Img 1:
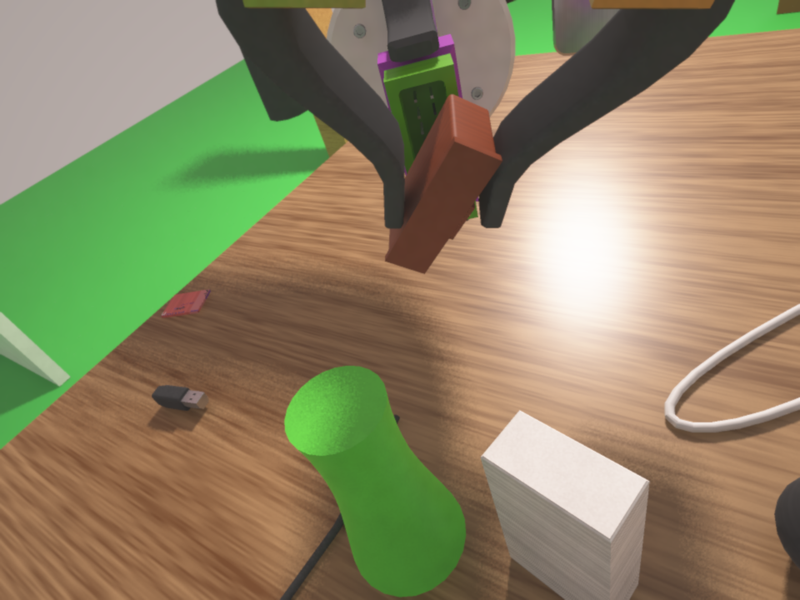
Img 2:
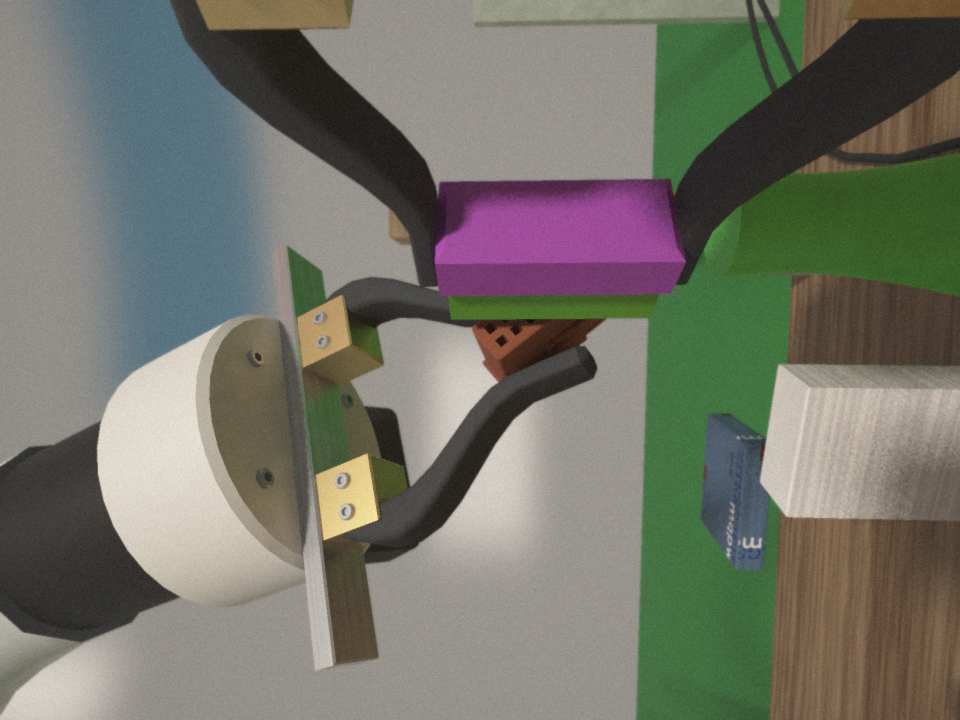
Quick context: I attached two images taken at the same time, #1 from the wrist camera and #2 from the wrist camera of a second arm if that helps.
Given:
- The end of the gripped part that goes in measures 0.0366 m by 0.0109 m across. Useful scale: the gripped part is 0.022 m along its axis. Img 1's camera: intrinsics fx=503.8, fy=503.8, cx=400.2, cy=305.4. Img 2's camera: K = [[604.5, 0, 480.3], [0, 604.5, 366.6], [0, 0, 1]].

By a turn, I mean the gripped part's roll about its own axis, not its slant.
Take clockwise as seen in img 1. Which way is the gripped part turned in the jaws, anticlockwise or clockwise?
clockwise
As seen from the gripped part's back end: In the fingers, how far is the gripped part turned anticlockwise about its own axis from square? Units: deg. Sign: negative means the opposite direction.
-23.0
